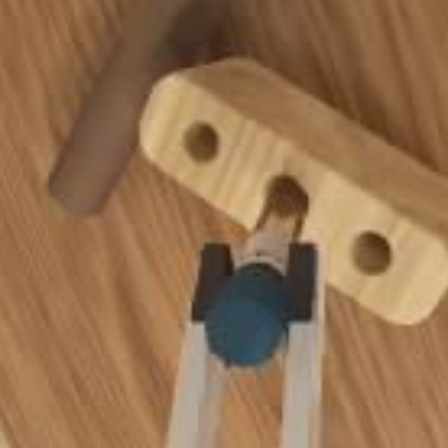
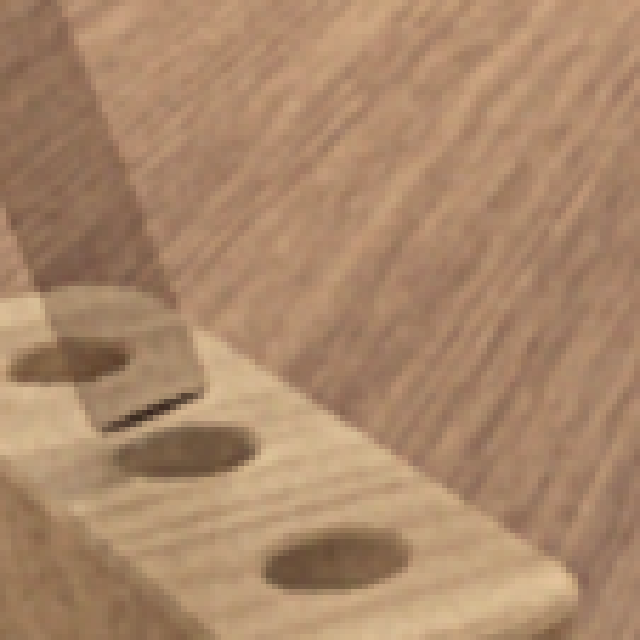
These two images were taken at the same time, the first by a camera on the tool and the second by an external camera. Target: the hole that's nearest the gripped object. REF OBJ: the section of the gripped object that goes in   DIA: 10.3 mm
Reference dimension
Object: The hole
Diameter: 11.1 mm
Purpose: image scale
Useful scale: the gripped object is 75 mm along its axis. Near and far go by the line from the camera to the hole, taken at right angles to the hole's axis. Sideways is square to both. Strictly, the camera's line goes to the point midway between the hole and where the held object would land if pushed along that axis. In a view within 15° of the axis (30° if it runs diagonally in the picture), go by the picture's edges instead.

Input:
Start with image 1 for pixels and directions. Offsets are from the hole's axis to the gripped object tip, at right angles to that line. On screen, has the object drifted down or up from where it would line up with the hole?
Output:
Down
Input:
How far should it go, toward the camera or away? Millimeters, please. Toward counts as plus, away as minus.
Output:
-3 mm
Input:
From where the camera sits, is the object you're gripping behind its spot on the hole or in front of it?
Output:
In front
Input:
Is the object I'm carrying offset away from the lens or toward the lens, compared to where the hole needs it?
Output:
It's offset toward the lens.
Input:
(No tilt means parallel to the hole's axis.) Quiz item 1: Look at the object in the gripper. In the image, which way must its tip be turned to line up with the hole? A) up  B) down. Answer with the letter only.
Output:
B
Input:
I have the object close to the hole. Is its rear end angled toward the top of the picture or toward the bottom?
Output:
Bottom
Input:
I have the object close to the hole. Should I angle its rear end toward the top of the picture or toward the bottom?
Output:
Top
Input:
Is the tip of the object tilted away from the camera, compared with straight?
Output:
Yes
